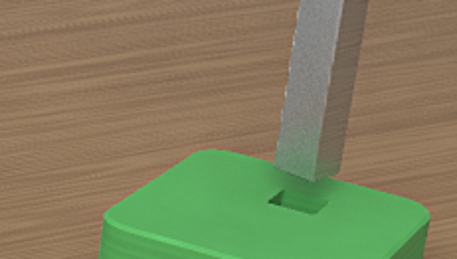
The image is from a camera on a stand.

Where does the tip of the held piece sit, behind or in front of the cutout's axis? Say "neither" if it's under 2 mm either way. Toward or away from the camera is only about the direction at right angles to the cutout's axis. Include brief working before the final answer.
Tip at (306, 170), cutout at (298, 201)
Gap along the axis ≈ 7.6 mm
Pushed straight in, it lands at (302, 195)
Its miss has a component of 6.9 px away from the viewer
Scale that way ≈ 1.18 px/mm
Offset = 6.9 / 1.18 = 5.8 mm
Answer: Behind
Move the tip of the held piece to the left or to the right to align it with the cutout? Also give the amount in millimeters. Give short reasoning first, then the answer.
Tip at (306, 170), cutout at (298, 201)
Gap along the axis ≈ 7.6 mm
Pushed straight in, it lands at (302, 195)
Its miss has a component of 2.3 px to the right
Scale that way ≈ 3.53 px/mm
Offset = 2.3 / 3.53 = 0.7 mm
Answer: 0.7 mm left
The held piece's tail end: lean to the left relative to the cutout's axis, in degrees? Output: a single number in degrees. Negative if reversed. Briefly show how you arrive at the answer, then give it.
Tip at (306, 170)
30 mm back along its center line: (322, 70)
If it were straight, that would be at (322, 70)
The difference has a component of 0.0 px to the right
At about 3.58 px/mm, that's 0.0 / 3.58 = 0.0 mm
Its tail end leans asin(0.0 / 30) = 0° that way
Answer: 0
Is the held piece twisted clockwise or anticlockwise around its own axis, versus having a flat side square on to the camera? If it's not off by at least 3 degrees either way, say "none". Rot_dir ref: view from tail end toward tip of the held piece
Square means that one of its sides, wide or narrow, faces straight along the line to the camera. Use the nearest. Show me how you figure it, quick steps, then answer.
Across its tip, its midline runs from (286, 162) to (326, 178)
Square to the camera, that would run from (281, 166) to (330, 174)
So it's rolled about 32° clockwise
Answer: Clockwise
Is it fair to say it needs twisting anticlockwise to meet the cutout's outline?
Yes
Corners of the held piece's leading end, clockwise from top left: (272, 167), (300, 158), (340, 173), (312, 182)
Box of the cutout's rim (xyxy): [266, 188, 330, 215]
